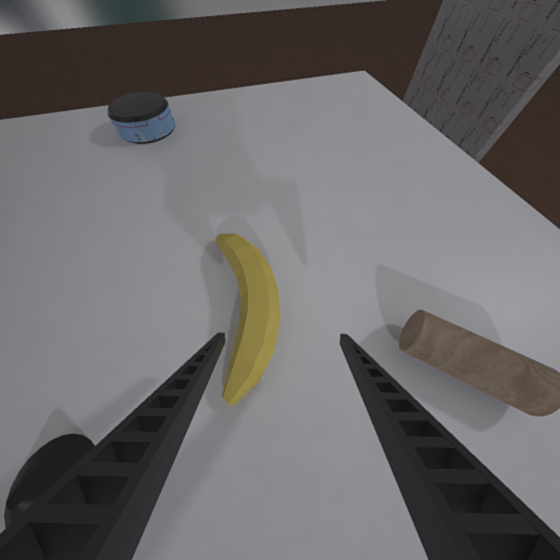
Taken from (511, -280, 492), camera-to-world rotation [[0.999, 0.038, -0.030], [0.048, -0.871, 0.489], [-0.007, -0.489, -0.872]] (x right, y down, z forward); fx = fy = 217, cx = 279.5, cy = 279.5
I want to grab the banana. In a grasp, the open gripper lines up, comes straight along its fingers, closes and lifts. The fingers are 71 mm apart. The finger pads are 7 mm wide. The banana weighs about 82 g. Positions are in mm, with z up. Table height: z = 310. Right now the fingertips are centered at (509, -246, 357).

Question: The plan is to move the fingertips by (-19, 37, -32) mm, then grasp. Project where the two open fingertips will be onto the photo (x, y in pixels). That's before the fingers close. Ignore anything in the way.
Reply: (219, 301) and (304, 302)

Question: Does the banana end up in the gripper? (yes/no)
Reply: yes
